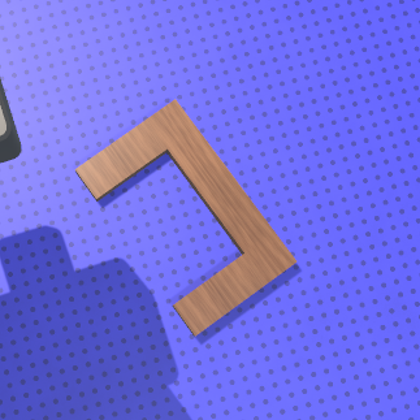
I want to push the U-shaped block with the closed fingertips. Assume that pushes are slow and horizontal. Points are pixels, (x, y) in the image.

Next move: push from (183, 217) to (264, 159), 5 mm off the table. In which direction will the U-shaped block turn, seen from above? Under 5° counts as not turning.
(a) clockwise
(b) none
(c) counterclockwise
b
